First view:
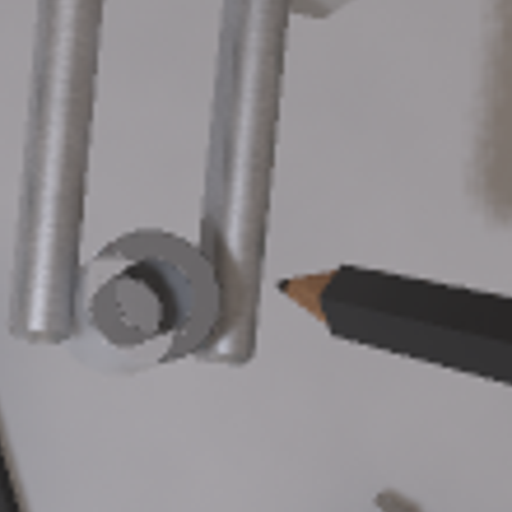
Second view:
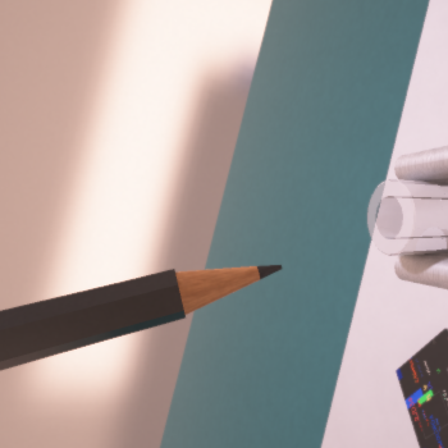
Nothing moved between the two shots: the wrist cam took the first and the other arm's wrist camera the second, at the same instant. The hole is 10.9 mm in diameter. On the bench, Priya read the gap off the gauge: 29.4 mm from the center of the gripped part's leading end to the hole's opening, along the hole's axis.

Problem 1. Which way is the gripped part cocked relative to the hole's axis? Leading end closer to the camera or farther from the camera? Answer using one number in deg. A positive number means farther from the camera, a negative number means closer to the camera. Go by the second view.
-11

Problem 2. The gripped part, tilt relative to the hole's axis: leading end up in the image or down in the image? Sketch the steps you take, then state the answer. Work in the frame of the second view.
Leading end at [281, 266]
30 mm back along its center line: [129, 306]
If it were straight, that would be at [125, 277]
The difference has a component of 32.7 px down in the image
At about 5.5 px/mm, that's 32.7 / 5.5 = 5.9 mm
Its back end leans asin(5.9 / 30) = 11° that way, so its leading end points up in the image
So: up

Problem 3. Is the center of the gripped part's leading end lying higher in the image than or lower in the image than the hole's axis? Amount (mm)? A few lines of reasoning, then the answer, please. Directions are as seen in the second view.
Leading end at [281, 266], hole at [388, 217]
Gap along the axis ≈ 29.4 mm
Pushed straight in, it lands at [388, 259]
Its miss has a component of 42.0 px down in the image
Scale that way ≈ 3.98 px/mm
Offset = 42.0 / 3.98 = 10.6 mm
So: lower, 10.6 mm
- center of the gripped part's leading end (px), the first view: [279, 284]
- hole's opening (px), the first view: [155, 296]
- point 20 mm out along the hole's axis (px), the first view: [183, 281]
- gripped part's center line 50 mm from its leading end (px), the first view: [484, 333]
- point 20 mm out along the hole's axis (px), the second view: [319, 217]
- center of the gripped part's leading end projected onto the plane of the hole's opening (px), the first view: [228, 306]

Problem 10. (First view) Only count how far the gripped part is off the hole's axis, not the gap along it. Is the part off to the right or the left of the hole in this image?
The right

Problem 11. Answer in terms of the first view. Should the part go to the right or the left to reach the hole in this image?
The left
